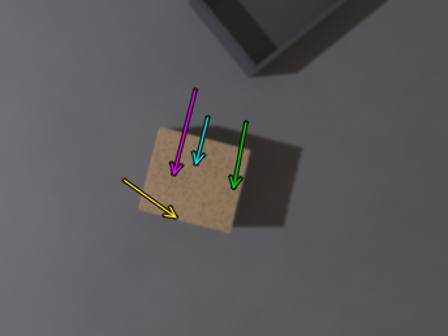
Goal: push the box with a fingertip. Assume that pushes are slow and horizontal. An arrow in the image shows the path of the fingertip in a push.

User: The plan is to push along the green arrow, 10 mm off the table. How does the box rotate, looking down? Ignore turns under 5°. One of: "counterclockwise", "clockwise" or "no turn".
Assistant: clockwise
